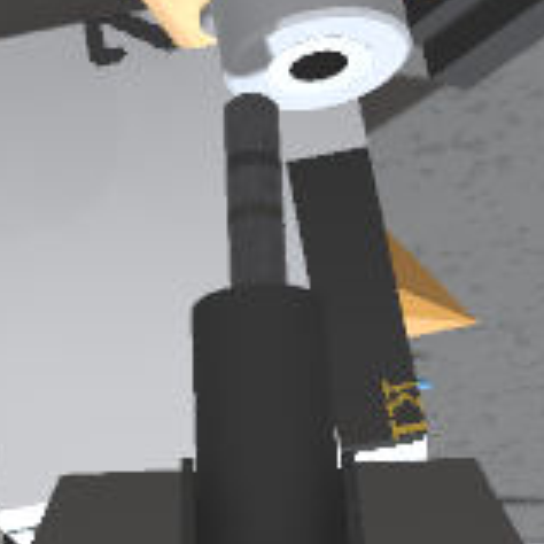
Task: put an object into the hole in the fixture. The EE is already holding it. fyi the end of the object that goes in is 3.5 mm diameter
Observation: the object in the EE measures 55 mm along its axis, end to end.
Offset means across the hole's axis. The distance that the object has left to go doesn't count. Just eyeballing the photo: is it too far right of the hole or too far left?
It's too far left.
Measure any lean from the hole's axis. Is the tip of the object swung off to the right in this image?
Yes.
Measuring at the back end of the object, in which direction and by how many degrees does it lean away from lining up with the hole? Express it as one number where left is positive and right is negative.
+7.1°
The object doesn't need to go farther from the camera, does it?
Yes, it does.
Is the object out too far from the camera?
No
